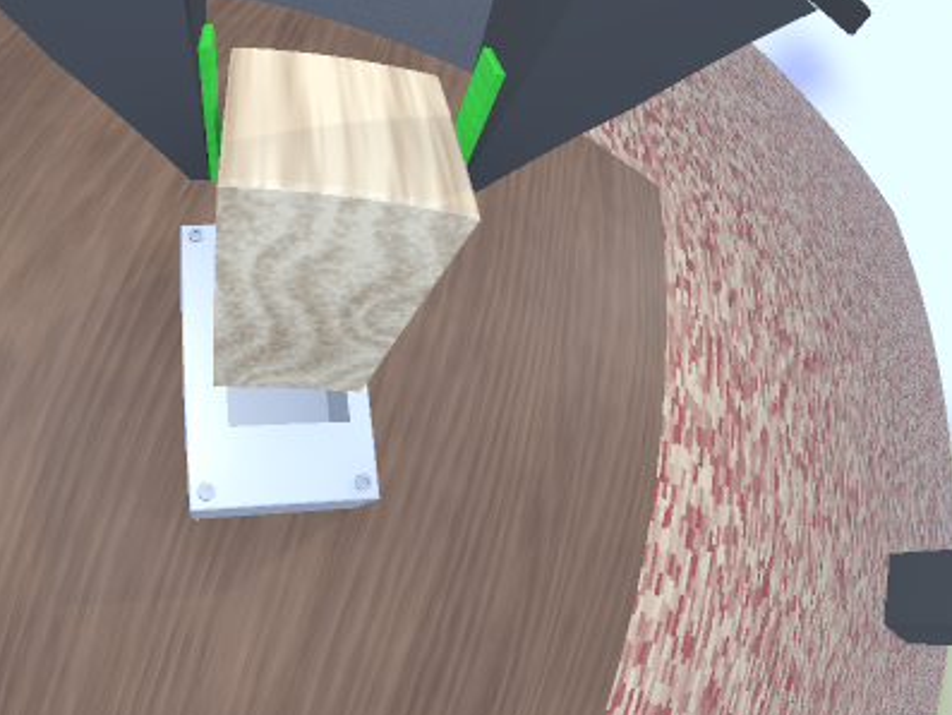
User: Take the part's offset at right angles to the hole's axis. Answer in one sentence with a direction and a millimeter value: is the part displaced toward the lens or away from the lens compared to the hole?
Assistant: It is displaced 3.8 mm toward the lens.
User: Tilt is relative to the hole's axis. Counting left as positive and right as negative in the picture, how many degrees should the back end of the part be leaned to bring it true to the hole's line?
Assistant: -2°
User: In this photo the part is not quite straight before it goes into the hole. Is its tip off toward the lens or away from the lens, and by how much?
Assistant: Toward the lens, 4°
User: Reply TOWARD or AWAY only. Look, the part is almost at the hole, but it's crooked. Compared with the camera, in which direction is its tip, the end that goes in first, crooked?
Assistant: TOWARD
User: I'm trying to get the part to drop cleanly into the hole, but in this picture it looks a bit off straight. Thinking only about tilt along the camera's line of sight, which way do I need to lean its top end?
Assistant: Toward the camera
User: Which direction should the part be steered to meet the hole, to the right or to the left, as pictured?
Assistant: It should be steered to the right.
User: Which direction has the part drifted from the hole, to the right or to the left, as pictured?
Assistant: It has drifted to the left.
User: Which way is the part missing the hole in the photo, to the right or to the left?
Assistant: It's missing it to the left.
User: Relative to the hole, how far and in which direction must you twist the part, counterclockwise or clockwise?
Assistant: Twist it 4° counterclockwise.
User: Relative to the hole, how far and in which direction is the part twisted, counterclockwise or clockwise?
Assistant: It's twisted 4° clockwise.
